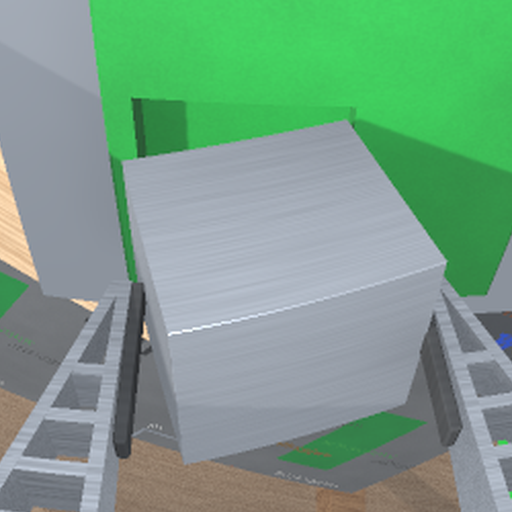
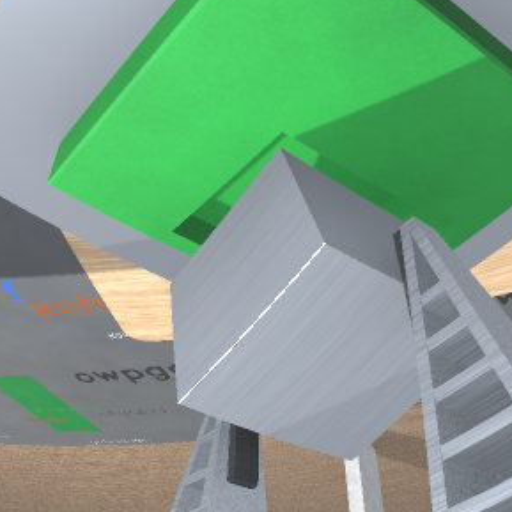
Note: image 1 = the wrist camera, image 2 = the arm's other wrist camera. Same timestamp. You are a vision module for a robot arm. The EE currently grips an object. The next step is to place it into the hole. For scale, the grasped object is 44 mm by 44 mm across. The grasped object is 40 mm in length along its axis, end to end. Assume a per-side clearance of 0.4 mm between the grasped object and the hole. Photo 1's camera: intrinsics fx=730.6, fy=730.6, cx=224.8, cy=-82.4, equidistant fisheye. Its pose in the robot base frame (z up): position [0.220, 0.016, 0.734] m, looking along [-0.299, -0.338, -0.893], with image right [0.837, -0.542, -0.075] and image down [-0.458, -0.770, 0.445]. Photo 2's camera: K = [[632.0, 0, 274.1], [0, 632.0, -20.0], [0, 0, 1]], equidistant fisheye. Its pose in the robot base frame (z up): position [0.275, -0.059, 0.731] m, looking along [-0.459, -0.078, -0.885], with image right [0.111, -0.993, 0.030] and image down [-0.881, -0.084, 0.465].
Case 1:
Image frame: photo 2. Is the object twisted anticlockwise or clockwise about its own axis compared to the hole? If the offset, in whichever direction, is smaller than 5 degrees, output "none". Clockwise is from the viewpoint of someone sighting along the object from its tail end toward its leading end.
none
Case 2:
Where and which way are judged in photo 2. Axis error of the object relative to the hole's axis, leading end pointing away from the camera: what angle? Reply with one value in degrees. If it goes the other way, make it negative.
18
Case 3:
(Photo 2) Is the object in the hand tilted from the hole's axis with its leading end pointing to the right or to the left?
left
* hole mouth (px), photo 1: (242, 180)
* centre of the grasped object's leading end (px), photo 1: (238, 222)
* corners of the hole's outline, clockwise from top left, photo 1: (131, 97), (357, 107), (336, 246), (147, 237)
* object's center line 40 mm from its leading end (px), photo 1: (306, 376)
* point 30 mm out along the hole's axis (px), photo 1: (232, 293)
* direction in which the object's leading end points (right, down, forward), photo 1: [-0.27, -0.35, 0.90]
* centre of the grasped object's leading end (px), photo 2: (297, 259)
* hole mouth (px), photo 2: (294, 222)
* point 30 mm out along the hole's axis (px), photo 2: (301, 321)
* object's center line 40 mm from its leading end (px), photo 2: (340, 369)
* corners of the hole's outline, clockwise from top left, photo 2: (171, 231), (282, 131), (417, 207), (303, 290)
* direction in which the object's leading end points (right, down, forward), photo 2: [-0.17, -0.15, 0.97]
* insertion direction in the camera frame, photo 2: [-0.03, -0.46, 0.88]
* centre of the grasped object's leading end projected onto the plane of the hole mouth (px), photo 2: (294, 223)
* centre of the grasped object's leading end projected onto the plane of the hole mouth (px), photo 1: (242, 181)
